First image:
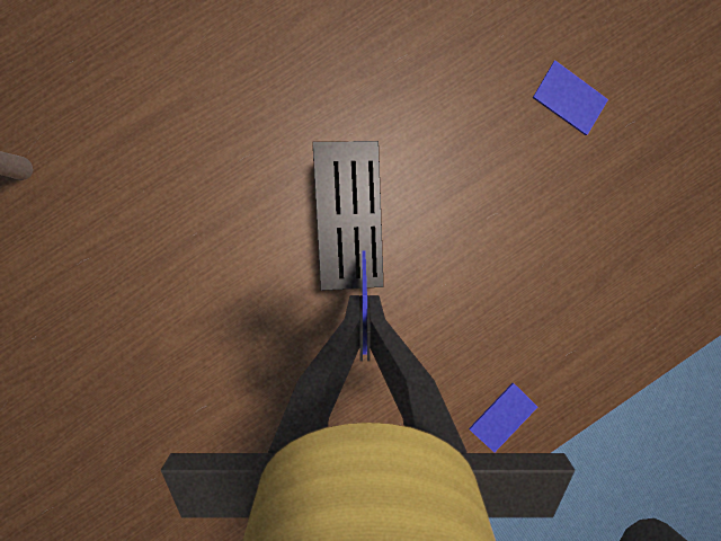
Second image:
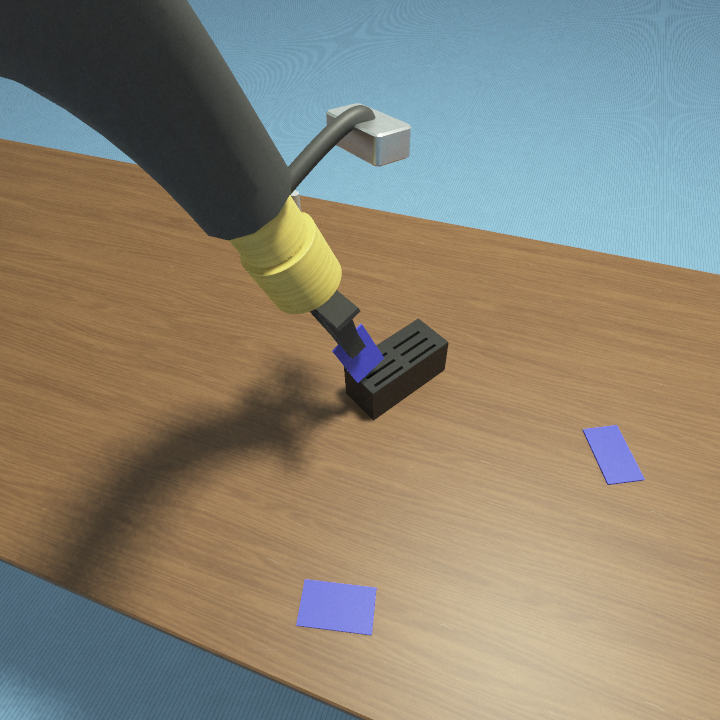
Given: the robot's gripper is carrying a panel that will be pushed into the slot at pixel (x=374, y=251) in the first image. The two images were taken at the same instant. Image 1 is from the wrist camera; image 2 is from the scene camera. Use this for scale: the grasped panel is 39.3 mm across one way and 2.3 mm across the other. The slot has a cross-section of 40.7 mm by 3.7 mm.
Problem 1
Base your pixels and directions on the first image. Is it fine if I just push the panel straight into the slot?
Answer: No. Tilt the panel's back end 5 deg right and 20 deg up in the image, pivoting on its tip. Shift the panel 0.97 cm right and 1.75 cm up in the image. Then guide it straight in.
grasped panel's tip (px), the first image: [363, 275]
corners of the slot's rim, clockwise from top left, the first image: [370, 226], [375, 226], [377, 277], [372, 277]
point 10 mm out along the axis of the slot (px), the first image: [375, 252]
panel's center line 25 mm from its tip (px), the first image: [364, 291]
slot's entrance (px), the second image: [388, 376]
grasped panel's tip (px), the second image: [370, 370]
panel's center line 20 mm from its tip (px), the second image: [364, 361]
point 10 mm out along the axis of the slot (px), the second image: [389, 370]
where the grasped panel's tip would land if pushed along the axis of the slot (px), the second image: [370, 378]
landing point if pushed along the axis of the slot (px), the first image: [361, 273]
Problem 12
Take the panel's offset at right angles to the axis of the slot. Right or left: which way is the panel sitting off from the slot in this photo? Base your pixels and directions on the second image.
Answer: left
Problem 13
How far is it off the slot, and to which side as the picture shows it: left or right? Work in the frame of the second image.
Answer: 19.8 mm to the left
